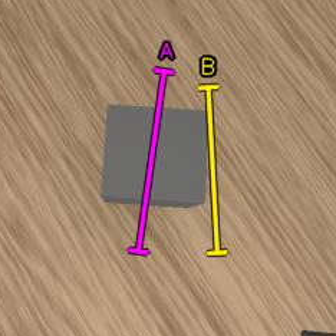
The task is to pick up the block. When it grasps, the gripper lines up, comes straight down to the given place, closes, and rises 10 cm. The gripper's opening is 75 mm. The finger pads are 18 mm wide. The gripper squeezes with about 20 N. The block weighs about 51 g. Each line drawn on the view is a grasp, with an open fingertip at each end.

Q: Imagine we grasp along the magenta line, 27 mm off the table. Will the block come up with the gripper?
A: Yes.
